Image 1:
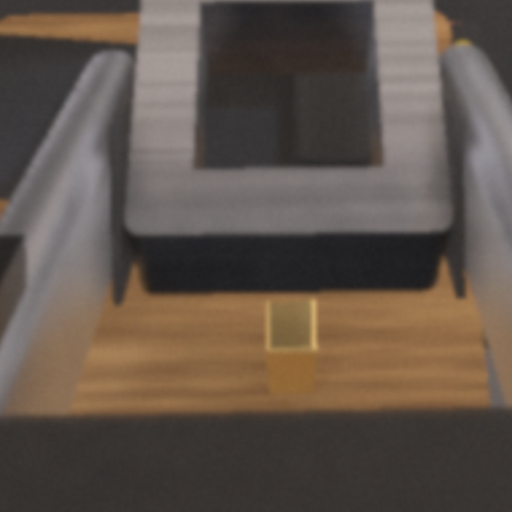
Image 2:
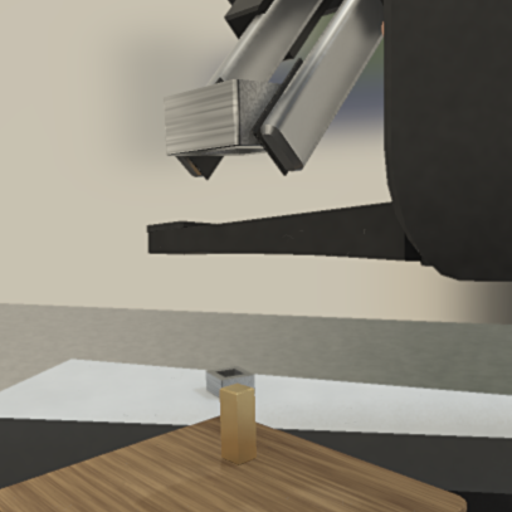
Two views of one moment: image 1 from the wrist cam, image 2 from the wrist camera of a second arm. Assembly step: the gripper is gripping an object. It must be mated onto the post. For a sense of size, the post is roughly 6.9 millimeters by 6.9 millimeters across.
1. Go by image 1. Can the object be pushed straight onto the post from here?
Yes. It's lined up and straight, so guide it straight on.
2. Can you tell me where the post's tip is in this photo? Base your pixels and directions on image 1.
[290, 324]
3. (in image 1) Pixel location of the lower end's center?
[287, 150]
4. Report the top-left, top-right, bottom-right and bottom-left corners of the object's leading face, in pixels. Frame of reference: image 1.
[156, 27], [416, 24], [439, 292], [138, 296]
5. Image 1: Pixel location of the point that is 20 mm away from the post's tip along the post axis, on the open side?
[290, 273]
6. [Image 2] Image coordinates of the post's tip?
[237, 387]
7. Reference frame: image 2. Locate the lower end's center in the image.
[239, 151]
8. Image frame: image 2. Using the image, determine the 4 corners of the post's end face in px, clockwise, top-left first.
[221, 387], [237, 383], [252, 387], [236, 392]
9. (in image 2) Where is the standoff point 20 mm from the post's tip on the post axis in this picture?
[234, 317]
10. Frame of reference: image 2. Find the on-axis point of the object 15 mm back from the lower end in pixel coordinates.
[237, 93]
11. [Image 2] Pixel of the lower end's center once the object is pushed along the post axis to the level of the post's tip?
[245, 384]
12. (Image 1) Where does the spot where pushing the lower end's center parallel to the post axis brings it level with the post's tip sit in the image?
[291, 350]
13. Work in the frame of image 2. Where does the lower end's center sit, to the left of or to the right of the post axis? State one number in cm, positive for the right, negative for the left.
0.25
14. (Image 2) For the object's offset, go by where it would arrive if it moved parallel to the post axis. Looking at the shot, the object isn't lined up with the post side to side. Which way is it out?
Right
